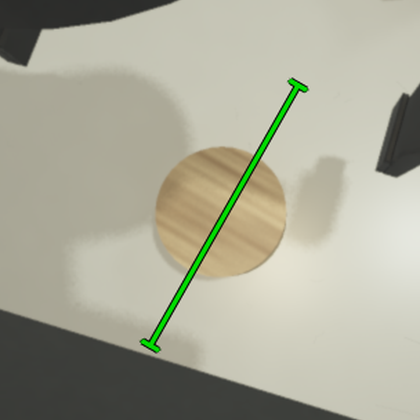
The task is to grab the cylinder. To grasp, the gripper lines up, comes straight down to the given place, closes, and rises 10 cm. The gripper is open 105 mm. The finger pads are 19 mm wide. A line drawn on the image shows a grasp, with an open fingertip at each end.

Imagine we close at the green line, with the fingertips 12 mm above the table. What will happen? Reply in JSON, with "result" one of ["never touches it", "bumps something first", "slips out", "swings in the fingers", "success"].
{"result": "success"}
